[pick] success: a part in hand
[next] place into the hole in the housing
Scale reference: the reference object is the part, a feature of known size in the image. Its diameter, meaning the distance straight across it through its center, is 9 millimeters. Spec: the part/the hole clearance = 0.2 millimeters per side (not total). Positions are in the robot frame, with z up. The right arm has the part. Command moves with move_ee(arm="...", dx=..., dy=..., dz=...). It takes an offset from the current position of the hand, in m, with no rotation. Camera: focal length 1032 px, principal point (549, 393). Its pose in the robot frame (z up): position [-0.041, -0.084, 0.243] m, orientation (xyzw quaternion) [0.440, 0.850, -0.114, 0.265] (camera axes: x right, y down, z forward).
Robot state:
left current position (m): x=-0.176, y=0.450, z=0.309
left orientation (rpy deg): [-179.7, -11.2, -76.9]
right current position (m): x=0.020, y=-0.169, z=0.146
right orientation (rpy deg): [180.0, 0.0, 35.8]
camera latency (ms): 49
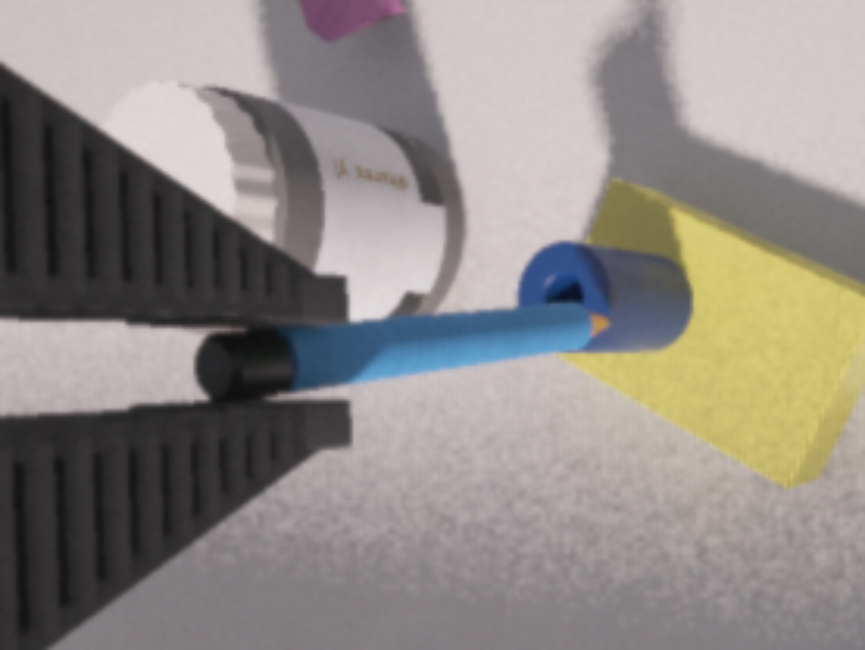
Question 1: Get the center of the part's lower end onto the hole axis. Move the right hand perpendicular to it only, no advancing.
move_ee(arm="right", dx=0.003, dy=-0.014, dz=0.000)
